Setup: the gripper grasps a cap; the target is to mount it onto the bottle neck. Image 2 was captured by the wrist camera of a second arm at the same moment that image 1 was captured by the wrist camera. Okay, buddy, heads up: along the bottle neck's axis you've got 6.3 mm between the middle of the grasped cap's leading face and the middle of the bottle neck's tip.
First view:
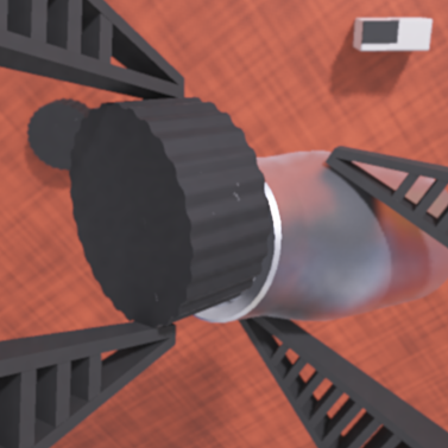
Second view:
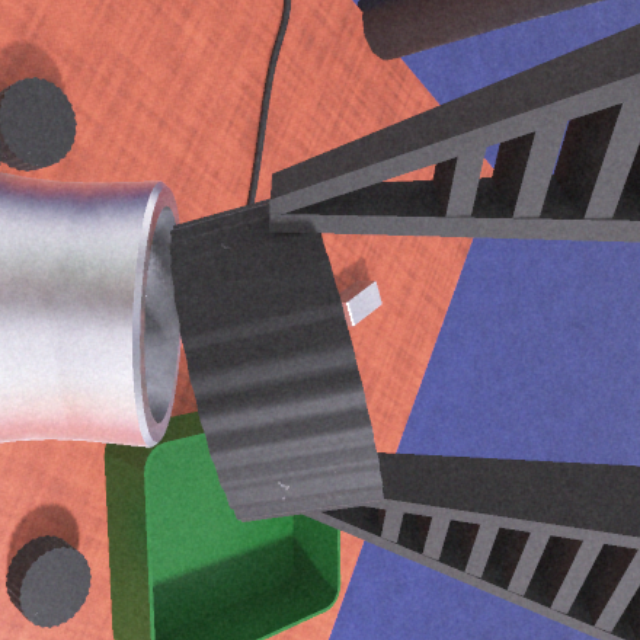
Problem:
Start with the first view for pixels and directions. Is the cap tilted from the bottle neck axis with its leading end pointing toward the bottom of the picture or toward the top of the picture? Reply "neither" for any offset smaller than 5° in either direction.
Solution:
Up
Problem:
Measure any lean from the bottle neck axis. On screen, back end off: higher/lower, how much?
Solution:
Lower, 13°
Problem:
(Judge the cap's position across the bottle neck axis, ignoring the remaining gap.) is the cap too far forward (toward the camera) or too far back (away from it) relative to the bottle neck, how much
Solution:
too far forward, 2.5 mm
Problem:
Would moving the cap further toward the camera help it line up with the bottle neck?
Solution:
No
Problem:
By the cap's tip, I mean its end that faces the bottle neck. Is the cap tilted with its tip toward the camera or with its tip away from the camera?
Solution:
It's tilted 9° with its tip toward the camera.
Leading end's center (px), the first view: [197, 202]
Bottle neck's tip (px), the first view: [208, 237]
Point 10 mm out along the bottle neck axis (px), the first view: [174, 237]
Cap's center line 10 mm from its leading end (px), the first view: [155, 211]
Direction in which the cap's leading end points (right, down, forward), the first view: [0.73, -0.21, 0.65]
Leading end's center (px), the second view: [211, 368]
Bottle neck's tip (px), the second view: [165, 314]
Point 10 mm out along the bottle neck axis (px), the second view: [240, 317]
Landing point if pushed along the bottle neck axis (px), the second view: [166, 366]
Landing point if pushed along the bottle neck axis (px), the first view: [218, 203]
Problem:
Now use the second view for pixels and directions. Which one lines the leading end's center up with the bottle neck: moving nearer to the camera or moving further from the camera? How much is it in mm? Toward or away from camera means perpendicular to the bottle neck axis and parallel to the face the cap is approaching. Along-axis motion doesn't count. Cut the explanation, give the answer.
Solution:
2.6 mm nearer
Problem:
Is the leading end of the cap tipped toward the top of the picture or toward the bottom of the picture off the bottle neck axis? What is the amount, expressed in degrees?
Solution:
15° down
